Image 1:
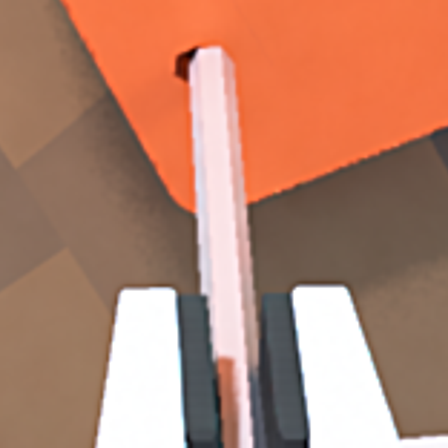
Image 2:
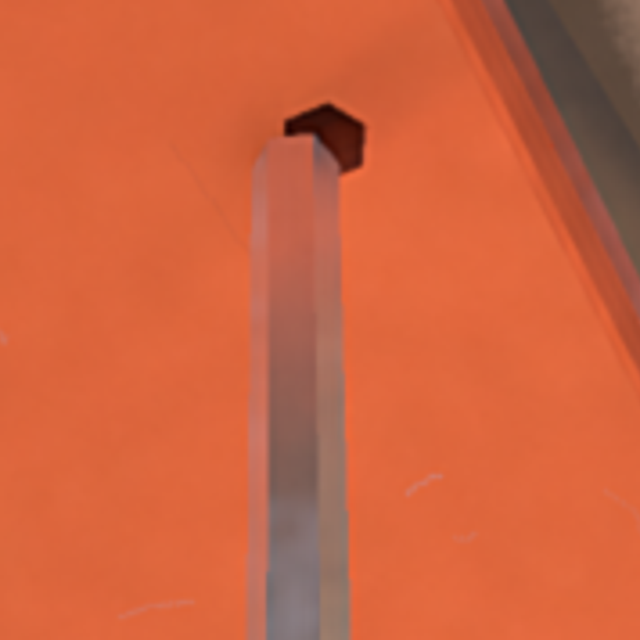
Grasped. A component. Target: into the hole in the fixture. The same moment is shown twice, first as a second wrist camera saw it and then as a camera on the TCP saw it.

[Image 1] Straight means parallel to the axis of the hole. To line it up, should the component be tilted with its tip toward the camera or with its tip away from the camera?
Tilt it 3.8° with its tip toward the camera.
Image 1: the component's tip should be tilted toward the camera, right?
yes
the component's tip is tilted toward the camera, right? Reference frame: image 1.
no
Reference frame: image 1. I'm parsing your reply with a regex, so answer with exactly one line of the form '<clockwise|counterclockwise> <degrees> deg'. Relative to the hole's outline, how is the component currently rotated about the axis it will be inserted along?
clockwise 19.6 deg
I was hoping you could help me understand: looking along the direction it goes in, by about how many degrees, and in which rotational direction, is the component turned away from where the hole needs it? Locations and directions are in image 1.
19.6° clockwise
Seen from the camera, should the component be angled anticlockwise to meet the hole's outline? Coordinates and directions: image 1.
Yes
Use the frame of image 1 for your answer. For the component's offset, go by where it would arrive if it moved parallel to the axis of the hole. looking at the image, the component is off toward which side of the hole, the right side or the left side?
the right side
